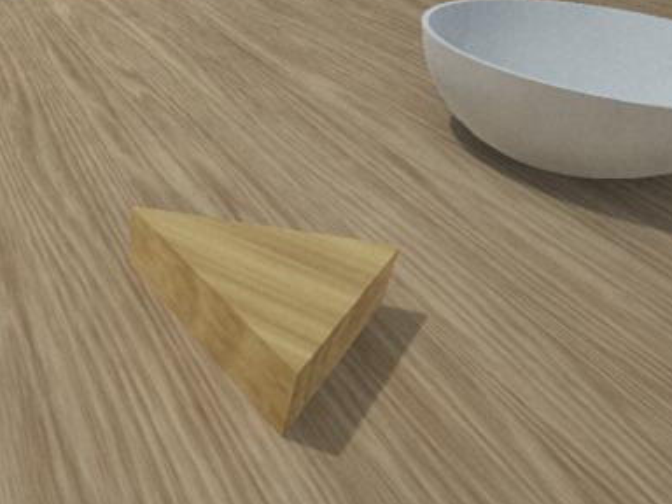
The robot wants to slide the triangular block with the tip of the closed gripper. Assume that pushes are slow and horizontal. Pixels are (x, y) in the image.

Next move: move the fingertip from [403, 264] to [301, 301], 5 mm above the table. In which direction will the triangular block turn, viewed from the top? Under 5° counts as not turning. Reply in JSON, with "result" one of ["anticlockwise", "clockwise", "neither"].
{"result": "clockwise"}
